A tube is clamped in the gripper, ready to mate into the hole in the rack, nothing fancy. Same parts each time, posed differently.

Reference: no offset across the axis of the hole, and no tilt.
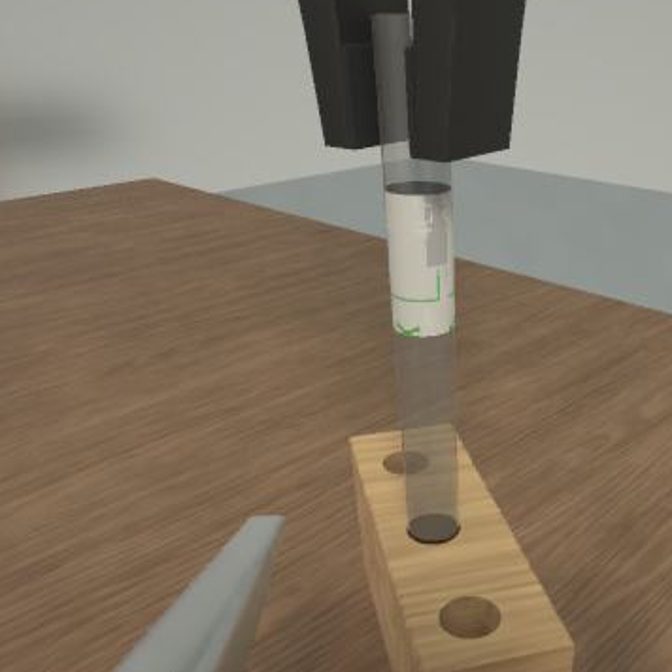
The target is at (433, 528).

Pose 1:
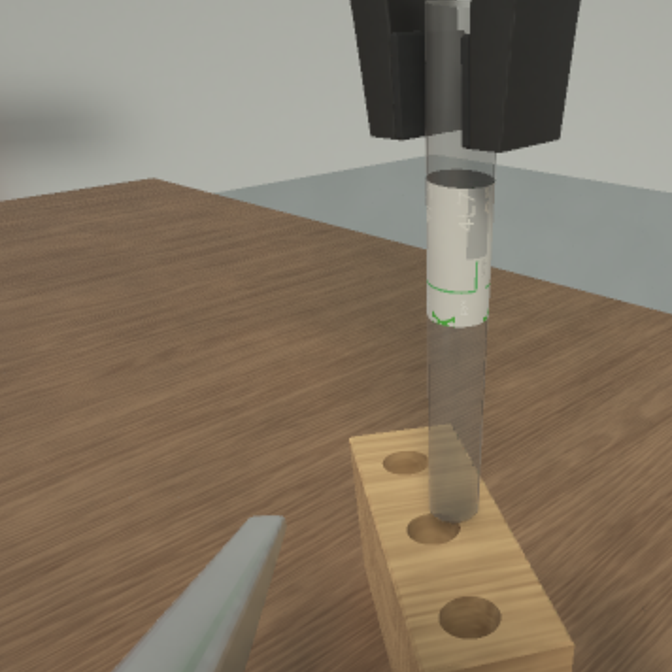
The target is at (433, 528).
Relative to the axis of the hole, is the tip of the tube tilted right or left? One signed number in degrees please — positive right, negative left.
-2
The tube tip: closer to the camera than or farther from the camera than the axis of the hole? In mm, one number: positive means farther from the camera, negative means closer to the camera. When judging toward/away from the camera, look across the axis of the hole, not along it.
5.3

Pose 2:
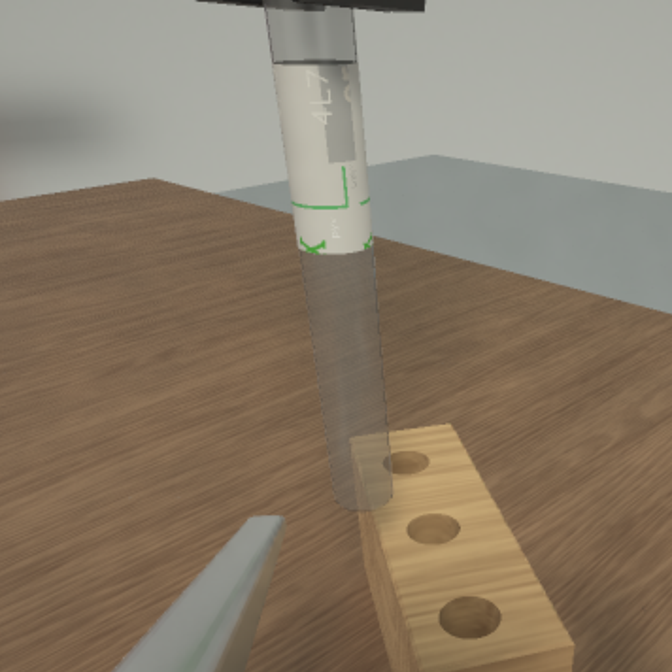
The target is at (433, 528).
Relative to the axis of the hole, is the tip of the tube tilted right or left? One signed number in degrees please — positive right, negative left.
0
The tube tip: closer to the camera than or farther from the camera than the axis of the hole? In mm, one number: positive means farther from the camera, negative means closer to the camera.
-14.9

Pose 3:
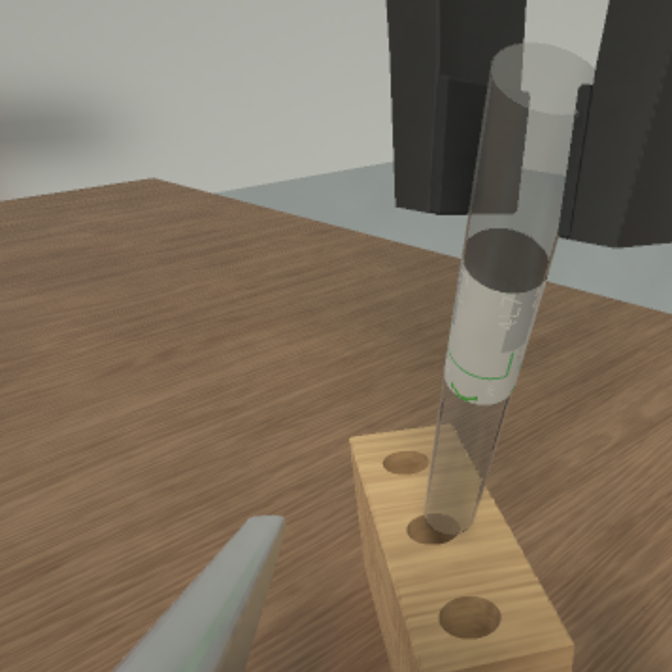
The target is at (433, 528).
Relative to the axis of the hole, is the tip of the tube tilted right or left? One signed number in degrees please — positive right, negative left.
-6
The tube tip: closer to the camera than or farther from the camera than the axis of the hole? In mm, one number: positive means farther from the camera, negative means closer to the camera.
-4.2

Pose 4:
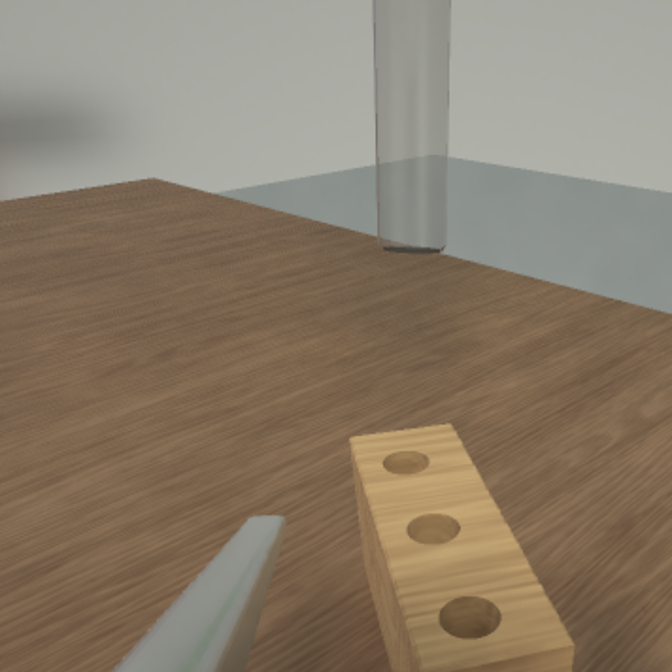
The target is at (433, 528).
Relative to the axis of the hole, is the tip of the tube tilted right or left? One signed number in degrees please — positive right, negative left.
-3
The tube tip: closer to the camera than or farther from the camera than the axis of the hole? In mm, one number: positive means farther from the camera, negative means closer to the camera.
-5.8

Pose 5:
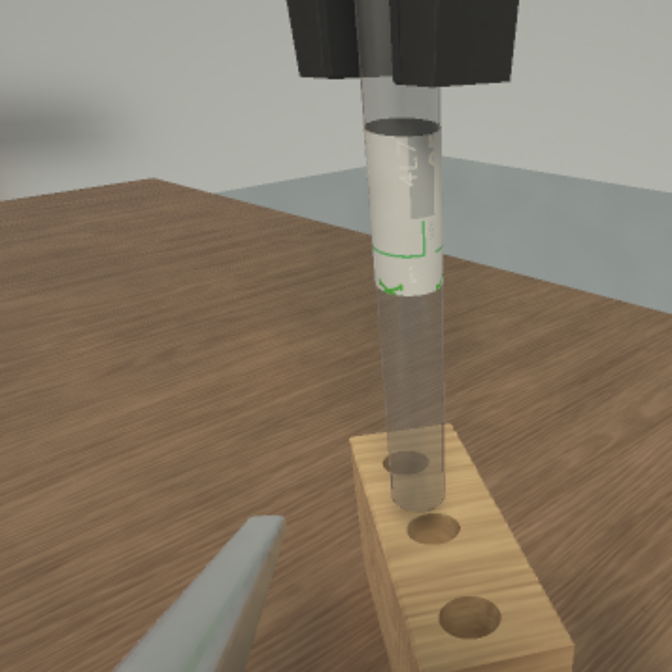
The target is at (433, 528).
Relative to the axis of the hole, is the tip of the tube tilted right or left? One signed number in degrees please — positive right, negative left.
-1
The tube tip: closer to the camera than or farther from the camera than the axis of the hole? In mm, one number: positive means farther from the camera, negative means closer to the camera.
-3.1

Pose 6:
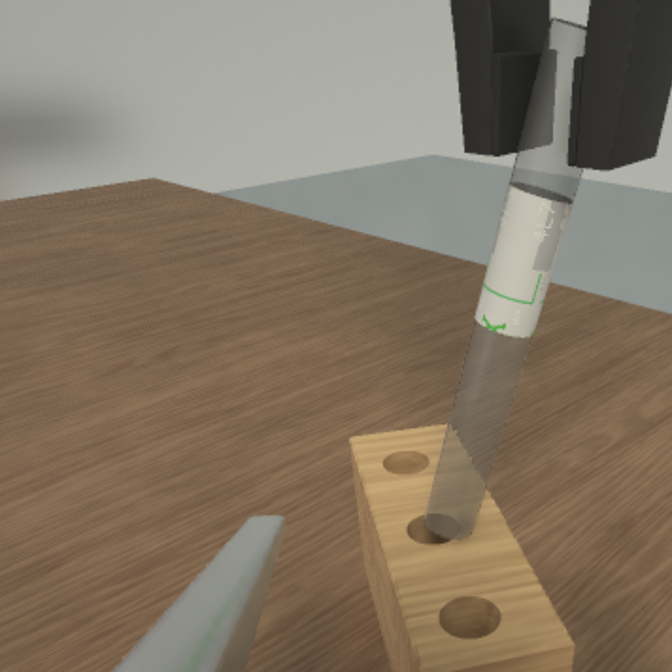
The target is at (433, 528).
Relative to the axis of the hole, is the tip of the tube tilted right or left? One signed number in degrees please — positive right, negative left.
-14
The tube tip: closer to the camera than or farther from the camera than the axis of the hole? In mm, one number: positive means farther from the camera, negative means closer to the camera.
-1.3

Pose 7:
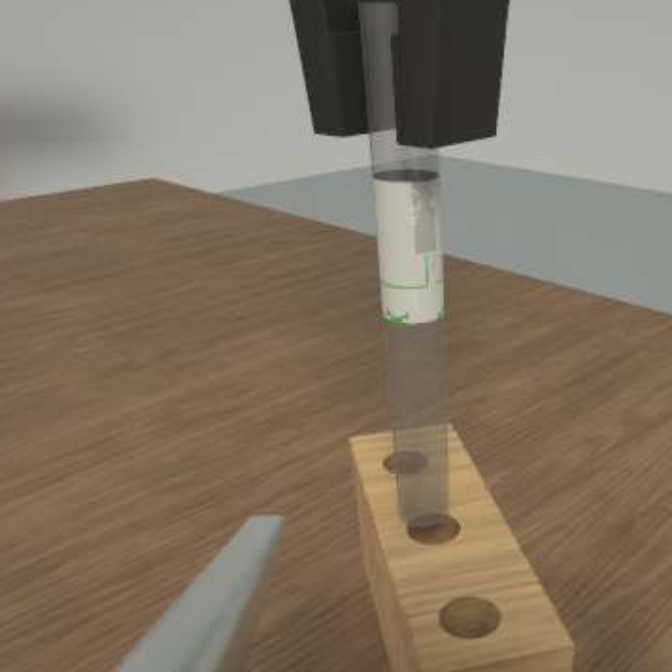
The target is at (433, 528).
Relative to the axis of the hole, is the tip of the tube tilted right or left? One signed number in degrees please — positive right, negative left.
0
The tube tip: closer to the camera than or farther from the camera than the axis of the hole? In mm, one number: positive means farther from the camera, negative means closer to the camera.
3.3
